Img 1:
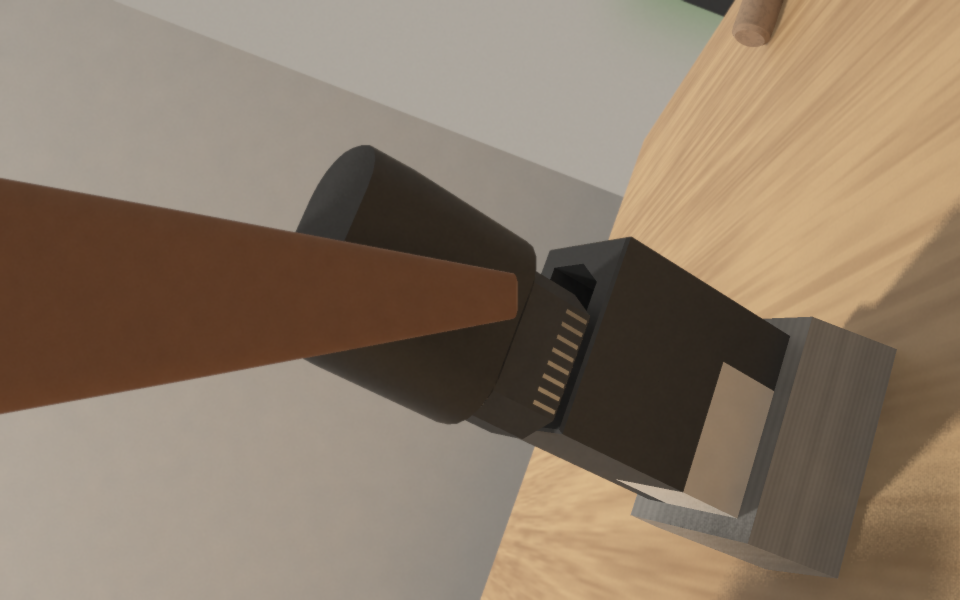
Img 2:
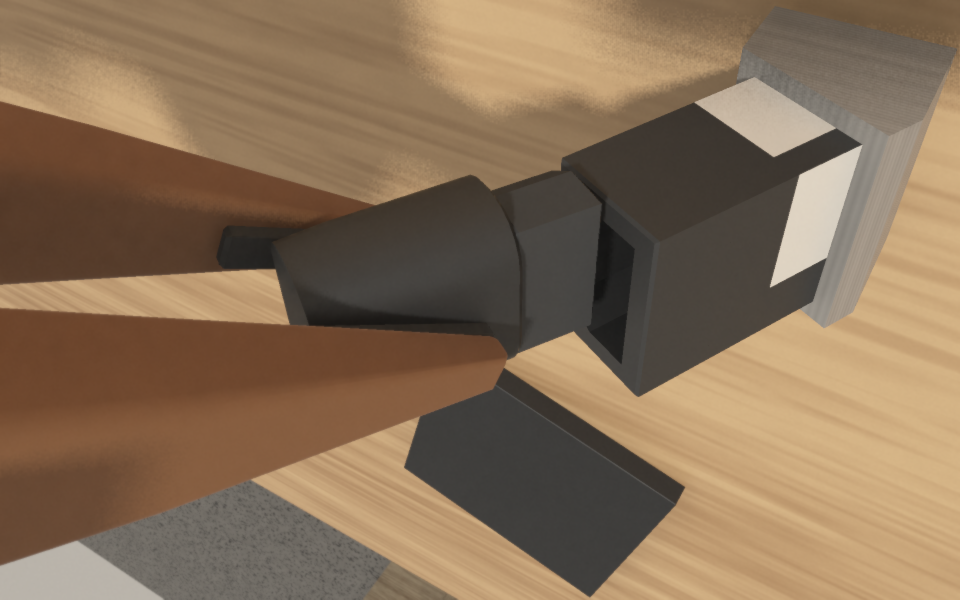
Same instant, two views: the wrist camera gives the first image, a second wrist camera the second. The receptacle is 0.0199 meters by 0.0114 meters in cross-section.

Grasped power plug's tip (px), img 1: (545, 365)
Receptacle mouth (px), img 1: (553, 332)
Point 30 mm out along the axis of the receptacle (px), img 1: (358, 226)
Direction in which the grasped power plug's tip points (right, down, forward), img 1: [0.75, 0.43, 0.51]
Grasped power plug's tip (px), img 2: (573, 239)
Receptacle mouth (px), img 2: (598, 282)
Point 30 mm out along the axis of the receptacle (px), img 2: (383, 387)
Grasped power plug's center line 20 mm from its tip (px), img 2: (422, 294)
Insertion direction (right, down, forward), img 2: [0.85, -0.40, 0.35]
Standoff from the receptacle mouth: 1.6 mm
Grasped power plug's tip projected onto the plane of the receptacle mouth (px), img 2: (584, 234)
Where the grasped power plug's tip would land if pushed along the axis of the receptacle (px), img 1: (554, 370)
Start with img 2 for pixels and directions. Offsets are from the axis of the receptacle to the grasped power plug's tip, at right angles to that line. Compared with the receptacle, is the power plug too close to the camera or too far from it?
Too close
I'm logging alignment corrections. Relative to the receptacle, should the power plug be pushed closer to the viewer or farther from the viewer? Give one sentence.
It should be pushed farther from the viewer.
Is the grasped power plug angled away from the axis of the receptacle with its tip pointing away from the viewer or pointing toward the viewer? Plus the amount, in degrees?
3 degrees toward
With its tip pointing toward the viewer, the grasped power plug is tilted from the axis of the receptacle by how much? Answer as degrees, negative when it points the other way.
3
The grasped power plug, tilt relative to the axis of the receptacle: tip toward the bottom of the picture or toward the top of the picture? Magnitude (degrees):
5 degrees down
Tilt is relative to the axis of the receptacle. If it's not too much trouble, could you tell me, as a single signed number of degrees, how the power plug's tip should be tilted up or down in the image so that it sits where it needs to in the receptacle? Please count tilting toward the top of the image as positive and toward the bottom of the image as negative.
+5°
